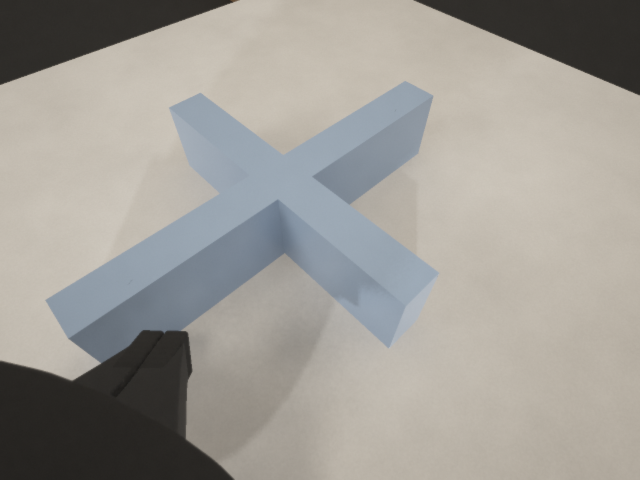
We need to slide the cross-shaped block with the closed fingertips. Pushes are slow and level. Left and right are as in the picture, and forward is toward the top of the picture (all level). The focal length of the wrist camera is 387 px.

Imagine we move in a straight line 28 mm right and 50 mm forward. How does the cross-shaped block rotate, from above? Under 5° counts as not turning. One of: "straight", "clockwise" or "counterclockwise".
straight
